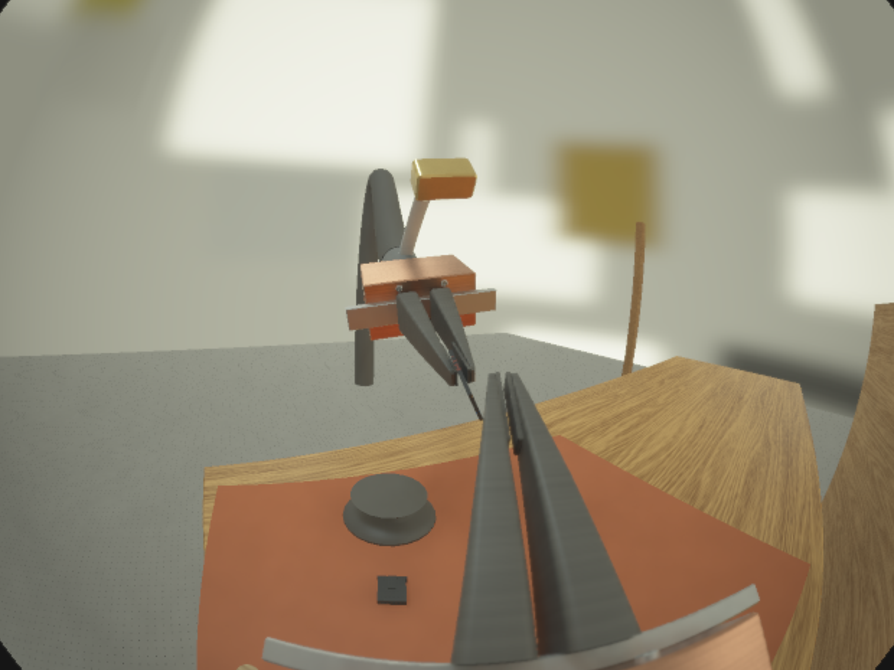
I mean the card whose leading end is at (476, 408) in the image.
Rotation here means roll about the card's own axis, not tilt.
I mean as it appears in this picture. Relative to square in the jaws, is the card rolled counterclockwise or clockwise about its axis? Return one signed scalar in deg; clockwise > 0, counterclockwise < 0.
-20
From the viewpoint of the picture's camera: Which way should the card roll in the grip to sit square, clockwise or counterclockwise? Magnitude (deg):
20° clockwise
